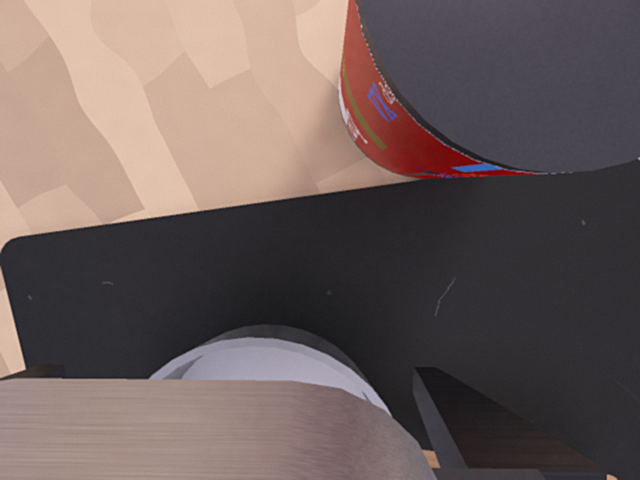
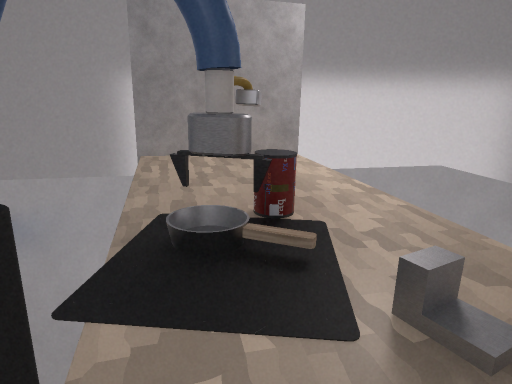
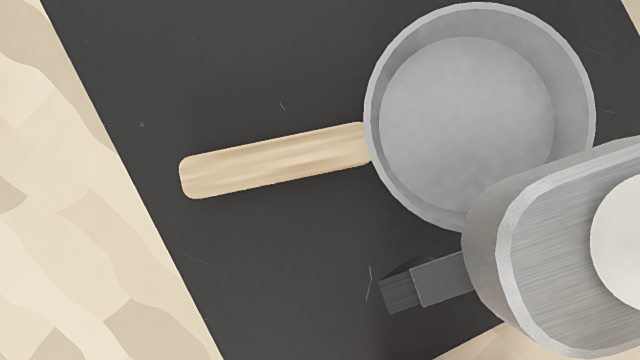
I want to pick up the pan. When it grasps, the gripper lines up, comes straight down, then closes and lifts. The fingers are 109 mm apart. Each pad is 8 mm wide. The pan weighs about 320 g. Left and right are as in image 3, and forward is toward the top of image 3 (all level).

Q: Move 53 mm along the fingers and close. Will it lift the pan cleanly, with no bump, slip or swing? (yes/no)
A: no
